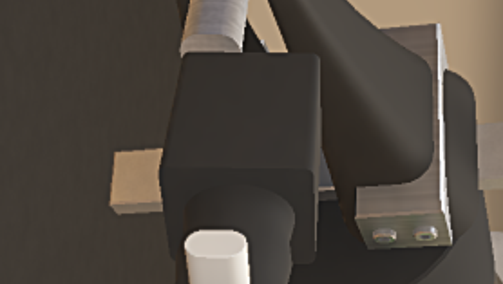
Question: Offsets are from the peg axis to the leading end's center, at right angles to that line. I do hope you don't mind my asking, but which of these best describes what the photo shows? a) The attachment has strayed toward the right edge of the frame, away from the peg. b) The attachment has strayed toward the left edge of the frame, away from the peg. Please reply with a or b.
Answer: a
